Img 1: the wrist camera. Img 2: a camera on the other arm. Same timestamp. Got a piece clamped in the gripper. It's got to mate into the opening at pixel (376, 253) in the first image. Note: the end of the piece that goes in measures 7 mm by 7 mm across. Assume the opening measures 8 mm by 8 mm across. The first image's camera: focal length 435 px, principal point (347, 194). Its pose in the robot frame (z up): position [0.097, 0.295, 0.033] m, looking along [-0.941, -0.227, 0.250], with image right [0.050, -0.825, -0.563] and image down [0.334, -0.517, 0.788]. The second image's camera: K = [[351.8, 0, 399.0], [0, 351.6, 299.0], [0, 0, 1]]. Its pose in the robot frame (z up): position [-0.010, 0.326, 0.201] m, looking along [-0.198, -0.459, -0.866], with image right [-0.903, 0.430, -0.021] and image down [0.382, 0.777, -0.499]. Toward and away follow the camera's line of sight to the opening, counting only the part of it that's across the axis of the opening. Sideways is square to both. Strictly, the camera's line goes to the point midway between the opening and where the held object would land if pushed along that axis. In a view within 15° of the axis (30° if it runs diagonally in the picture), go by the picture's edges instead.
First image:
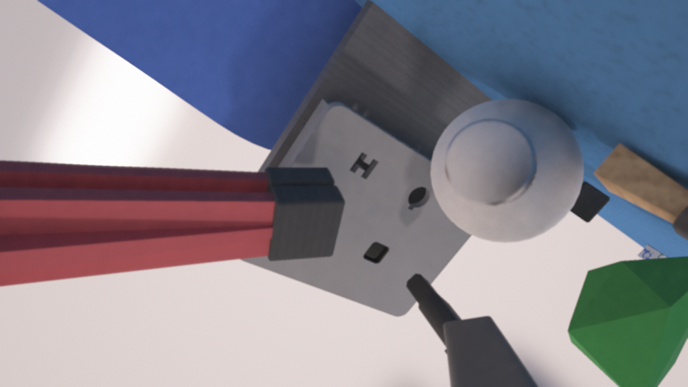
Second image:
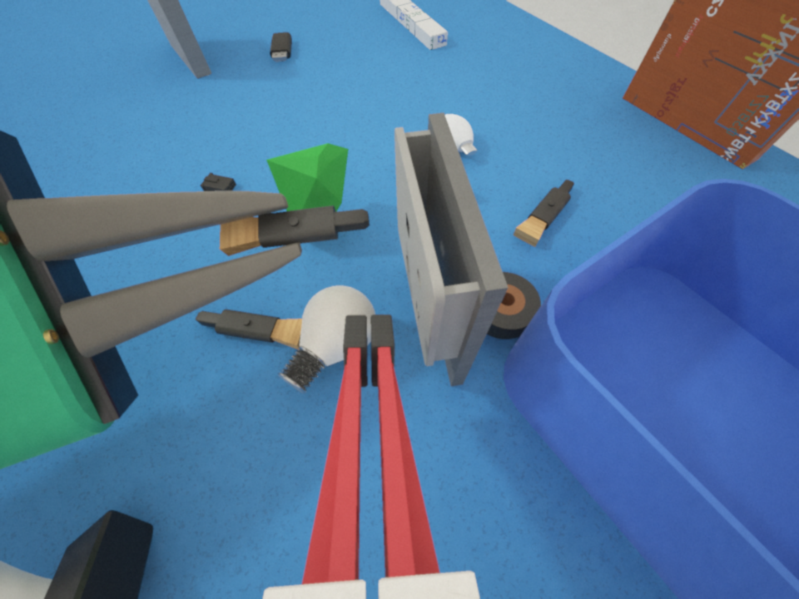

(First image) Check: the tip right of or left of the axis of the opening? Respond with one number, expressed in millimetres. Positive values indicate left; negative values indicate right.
-6.8
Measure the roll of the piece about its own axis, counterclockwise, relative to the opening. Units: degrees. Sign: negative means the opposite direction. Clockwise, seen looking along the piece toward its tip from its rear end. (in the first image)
-14
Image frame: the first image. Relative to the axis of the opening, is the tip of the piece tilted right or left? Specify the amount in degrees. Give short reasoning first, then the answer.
Tip at (414, 280)
20 mm back along its center line: (442, 317)
If it were straight, that would be at (439, 318)
The difference has a component of 3.3 px right
At about 3.02 px/mm, that's 3.3 / 3.02 = 1.1 mm
Its rear end leans asin(1.1 / 20) = 3° that way, so its tip points left
Final answer: 3° left
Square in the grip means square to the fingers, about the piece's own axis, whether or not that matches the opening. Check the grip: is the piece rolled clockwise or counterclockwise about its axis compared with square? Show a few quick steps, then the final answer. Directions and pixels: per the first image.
Across its tip, its midline runs from (409, 284) to (419, 275)
Square in the fingers, that would run from (408, 282) to (420, 277)
So it's rolled about 29° counterclockwise
Final answer: counterclockwise
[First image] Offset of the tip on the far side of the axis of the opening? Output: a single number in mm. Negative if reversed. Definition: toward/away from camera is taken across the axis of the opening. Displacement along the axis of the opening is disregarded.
7.1
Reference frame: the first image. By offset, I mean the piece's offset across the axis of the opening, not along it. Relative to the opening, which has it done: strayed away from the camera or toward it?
away
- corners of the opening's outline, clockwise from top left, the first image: (374, 241), (389, 248), (377, 264), (362, 257)
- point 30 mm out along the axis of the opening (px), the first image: (407, 305)
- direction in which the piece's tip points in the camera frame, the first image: [-0.34, -0.46, 0.82]
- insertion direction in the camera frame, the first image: [-0.28, -0.47, 0.84]
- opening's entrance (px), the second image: (407, 225)
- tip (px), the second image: (368, 218)
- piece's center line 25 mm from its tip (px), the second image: (312, 225)
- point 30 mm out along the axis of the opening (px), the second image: (336, 234)
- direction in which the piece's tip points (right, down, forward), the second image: [0.99, -0.12, 0.00]
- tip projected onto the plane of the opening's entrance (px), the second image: (404, 213)
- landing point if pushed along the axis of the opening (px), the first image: (398, 255)
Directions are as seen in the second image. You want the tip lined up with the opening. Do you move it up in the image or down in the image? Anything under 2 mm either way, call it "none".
down
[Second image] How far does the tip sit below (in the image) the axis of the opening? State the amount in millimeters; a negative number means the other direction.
-5.0
